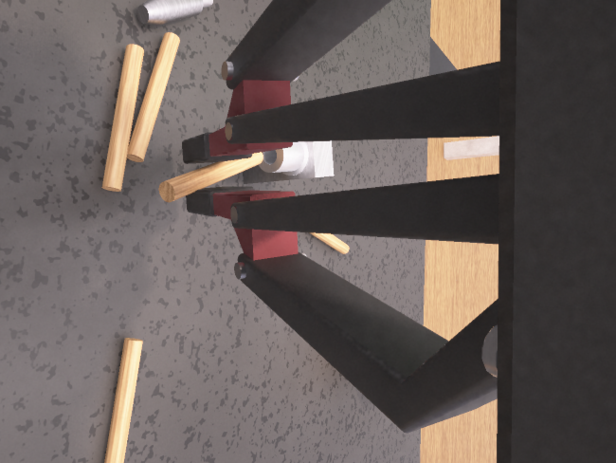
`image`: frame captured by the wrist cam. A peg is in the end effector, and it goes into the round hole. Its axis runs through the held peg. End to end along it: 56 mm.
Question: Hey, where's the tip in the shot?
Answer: [255, 156]

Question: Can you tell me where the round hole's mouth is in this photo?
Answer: [269, 155]

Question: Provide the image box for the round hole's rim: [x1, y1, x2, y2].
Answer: [262, 147, 276, 164]

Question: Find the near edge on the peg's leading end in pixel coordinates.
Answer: [263, 156]

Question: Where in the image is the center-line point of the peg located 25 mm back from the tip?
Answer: [221, 170]

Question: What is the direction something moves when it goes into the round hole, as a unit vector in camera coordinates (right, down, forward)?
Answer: [0.68, -0.13, 0.72]

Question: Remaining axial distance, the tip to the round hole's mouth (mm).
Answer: 8.5 mm

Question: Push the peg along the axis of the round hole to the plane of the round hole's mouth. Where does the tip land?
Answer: [267, 156]

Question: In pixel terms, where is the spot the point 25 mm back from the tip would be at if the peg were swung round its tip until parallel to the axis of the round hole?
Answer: [215, 157]

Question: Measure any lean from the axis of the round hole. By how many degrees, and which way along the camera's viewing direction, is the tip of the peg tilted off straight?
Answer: 6° away from the camera

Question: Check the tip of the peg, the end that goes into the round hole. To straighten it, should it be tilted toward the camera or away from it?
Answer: Toward the camera

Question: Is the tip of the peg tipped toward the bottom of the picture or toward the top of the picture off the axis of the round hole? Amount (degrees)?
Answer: 11° up

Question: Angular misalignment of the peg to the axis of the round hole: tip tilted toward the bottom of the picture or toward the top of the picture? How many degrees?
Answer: 11° up

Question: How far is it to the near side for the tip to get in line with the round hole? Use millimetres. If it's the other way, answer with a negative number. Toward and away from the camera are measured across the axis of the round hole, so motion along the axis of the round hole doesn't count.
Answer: 1.1
